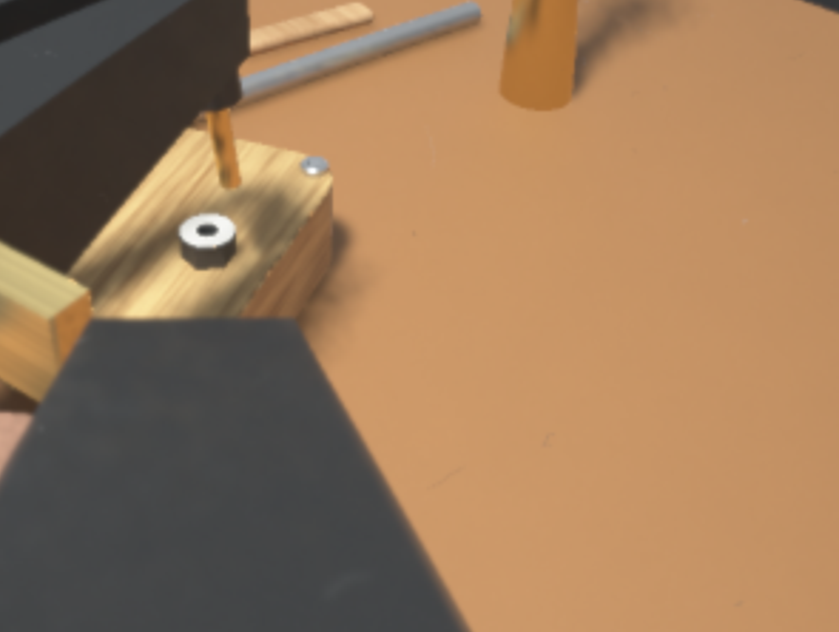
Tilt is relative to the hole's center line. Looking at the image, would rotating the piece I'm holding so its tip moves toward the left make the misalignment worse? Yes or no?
No

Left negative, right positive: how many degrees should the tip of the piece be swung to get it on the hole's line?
-7.4°

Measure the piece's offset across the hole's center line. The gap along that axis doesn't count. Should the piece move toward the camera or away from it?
away

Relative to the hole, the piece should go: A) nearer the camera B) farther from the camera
B

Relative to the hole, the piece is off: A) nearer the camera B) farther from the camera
A

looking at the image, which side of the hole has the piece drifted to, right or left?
right

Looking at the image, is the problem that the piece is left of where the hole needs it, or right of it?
It's right of it.
